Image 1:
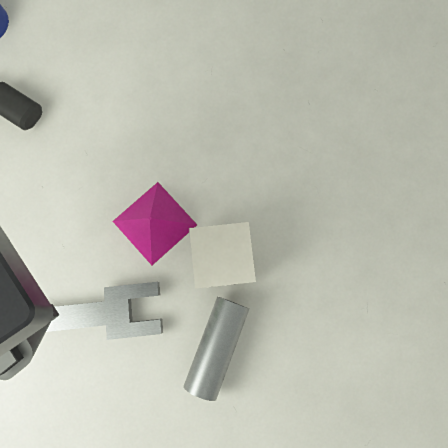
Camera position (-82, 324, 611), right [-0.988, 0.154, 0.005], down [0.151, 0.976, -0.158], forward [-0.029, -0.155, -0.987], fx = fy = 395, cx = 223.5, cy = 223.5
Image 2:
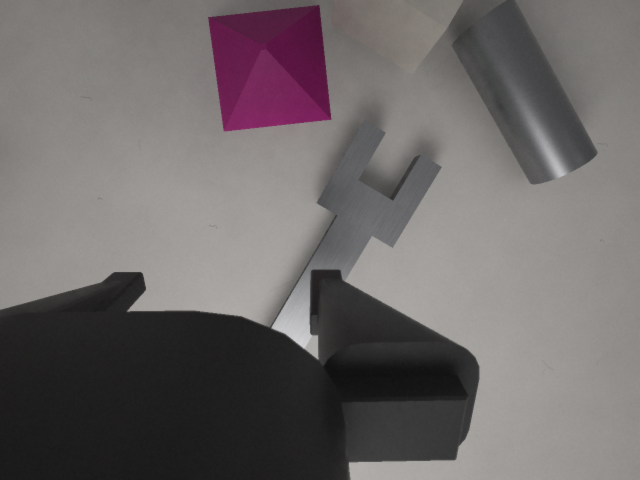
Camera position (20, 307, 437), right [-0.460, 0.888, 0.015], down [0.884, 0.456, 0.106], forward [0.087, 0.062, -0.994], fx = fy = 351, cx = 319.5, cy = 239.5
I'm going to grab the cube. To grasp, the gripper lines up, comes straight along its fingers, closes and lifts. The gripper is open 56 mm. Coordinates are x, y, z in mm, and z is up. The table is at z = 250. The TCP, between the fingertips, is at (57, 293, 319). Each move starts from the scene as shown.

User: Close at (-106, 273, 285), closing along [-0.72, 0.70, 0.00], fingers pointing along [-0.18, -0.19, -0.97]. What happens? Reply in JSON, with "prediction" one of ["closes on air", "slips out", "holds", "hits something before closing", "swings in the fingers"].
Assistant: {"prediction": "slips out"}

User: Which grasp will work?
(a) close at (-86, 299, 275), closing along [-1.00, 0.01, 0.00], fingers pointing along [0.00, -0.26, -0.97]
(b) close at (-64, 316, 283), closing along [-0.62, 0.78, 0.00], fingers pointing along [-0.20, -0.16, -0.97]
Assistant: (a)

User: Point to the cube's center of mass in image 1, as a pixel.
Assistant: (222, 257)

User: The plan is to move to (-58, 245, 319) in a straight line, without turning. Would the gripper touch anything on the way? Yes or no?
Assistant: No

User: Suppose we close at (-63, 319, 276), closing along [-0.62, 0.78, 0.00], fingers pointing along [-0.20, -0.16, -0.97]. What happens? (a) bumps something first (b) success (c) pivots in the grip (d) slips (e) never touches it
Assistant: a

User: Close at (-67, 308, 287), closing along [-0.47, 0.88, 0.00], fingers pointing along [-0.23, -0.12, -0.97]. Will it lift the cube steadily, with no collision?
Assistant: No.

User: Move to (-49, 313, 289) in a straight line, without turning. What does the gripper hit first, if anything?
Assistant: Nothing

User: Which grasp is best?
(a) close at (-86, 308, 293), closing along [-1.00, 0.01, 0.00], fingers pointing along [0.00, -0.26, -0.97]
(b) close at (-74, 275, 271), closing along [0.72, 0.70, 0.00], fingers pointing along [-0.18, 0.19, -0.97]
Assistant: (a)
